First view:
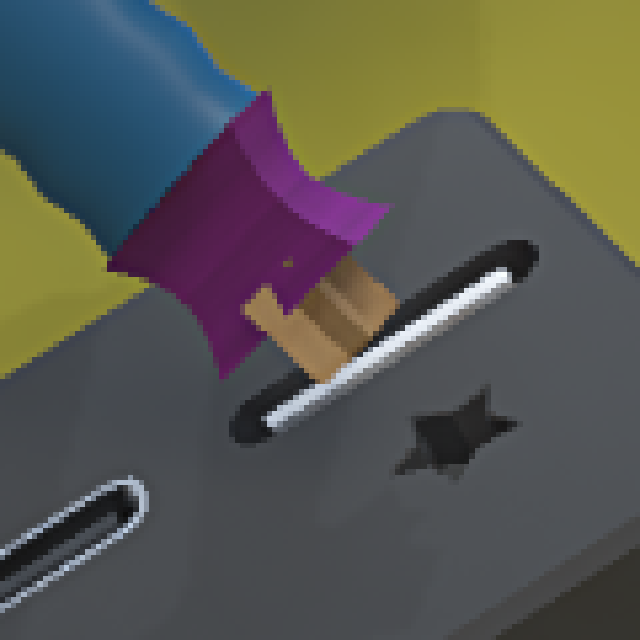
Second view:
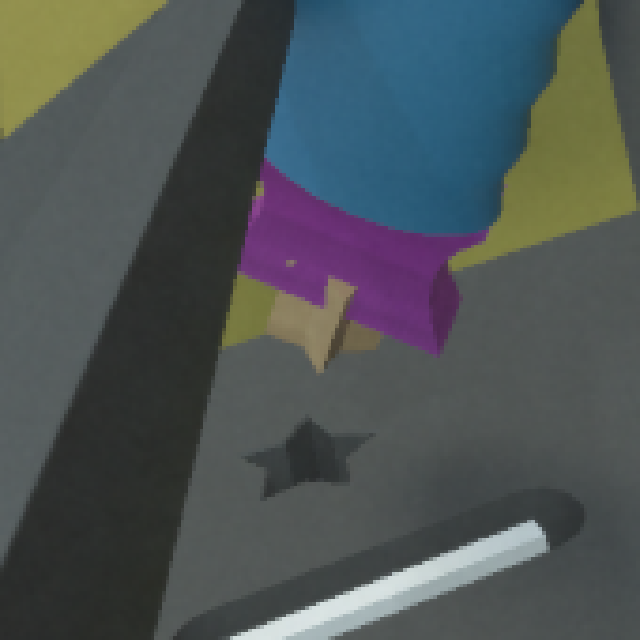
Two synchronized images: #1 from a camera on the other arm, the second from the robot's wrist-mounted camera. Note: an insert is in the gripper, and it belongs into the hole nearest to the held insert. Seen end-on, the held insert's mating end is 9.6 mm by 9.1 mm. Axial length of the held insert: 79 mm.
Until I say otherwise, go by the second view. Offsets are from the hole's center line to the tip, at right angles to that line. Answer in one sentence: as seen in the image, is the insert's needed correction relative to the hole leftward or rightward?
Its needed correction is leftward.

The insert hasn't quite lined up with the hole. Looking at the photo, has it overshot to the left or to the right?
It has overshot to the right.

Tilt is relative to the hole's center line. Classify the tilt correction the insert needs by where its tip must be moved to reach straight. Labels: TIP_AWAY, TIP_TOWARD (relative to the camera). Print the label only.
TIP_TOWARD

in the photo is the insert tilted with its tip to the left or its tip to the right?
left

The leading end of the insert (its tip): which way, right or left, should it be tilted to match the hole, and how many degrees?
Right, 19°

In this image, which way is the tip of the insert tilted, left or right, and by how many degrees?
Left, 19 degrees
